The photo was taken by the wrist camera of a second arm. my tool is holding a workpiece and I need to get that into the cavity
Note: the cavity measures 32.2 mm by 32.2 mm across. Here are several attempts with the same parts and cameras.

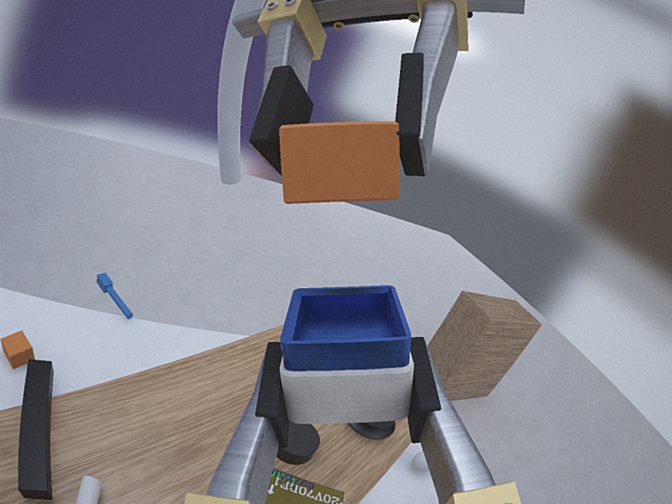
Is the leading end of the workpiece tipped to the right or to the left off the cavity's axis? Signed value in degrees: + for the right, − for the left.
0
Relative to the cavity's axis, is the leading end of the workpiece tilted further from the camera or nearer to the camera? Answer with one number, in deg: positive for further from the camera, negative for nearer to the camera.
0
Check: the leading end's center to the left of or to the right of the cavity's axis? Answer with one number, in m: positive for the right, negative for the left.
0.0002
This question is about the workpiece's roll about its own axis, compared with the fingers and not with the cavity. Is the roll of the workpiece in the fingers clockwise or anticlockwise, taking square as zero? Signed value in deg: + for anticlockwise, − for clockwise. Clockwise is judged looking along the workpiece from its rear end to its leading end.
19
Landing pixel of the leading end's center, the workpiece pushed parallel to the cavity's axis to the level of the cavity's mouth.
(345, 311)
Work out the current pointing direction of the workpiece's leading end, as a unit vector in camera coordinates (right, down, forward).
[0.04, 0.95, 0.32]

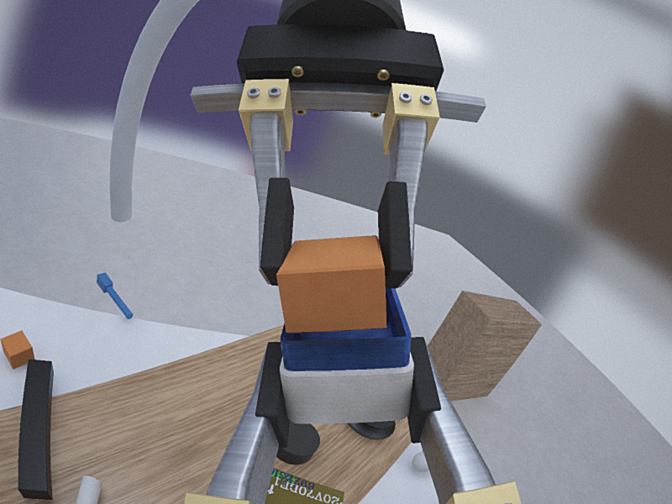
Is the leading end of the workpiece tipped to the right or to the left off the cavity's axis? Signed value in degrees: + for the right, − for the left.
3
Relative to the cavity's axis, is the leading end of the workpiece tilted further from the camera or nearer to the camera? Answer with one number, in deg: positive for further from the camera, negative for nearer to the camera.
0
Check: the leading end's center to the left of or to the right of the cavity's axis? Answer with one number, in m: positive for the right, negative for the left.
-0.0022
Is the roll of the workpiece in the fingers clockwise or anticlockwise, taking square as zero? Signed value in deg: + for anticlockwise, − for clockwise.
-4
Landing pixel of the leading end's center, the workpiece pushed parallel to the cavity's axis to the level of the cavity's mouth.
(338, 311)
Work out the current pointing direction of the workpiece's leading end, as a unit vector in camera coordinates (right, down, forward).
[0.08, 0.94, 0.32]

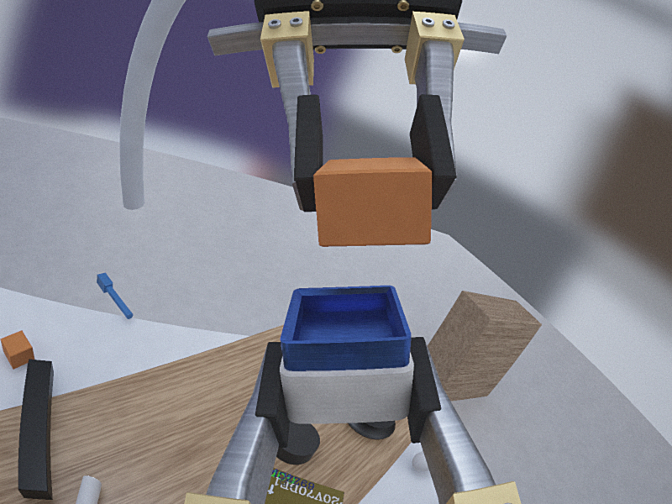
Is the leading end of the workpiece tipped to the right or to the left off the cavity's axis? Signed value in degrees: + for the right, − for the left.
1
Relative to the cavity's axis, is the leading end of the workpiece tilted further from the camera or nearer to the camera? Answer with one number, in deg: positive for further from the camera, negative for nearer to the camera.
2
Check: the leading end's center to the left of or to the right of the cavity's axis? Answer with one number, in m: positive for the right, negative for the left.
0.0099
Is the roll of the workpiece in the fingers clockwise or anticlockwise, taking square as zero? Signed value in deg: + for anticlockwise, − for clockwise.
-5
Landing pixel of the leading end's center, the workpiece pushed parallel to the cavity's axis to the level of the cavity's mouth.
(374, 310)
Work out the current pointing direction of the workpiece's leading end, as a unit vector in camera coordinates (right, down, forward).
[0.05, 0.93, 0.35]

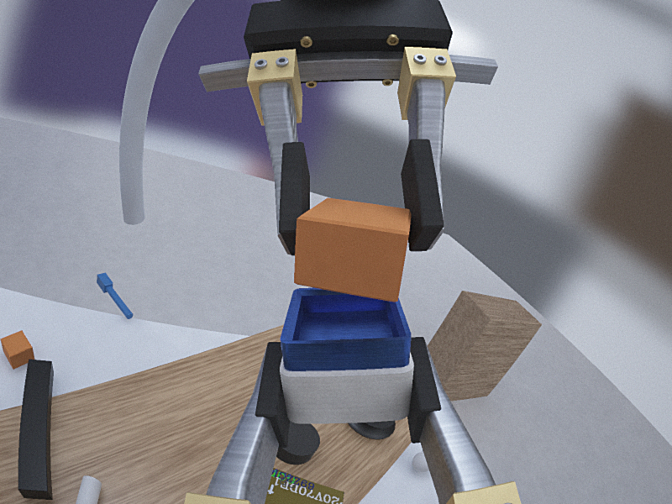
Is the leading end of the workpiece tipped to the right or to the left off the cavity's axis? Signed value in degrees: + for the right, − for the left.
-7
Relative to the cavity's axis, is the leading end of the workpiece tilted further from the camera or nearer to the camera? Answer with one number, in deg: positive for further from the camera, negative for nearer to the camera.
1
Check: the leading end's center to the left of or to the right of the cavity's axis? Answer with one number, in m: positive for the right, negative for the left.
0.0034
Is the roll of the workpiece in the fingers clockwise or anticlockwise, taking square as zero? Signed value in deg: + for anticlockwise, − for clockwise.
-13
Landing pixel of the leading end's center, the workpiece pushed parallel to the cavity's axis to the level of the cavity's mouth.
(355, 311)
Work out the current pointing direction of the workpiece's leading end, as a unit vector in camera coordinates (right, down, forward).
[-0.09, 0.94, 0.34]

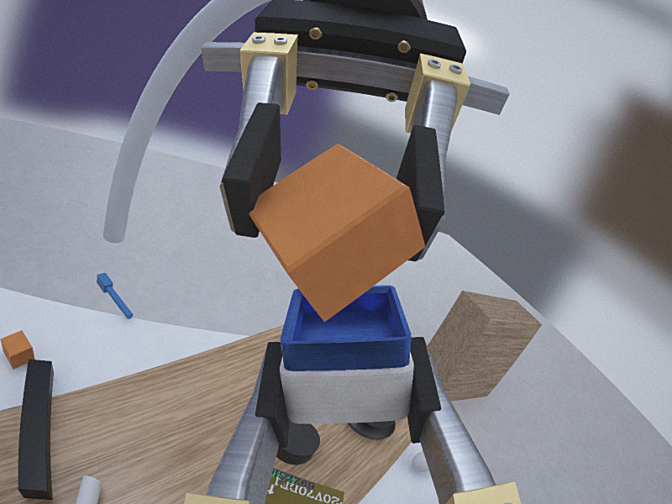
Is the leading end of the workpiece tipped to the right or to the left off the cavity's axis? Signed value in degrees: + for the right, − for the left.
18
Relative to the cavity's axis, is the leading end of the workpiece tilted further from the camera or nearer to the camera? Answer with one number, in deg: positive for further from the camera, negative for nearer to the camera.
29
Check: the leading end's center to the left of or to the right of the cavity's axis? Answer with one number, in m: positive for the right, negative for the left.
0.0009
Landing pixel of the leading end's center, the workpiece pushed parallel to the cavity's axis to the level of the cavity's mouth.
(348, 337)
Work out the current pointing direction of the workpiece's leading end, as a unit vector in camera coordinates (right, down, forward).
[0.34, 0.63, 0.70]
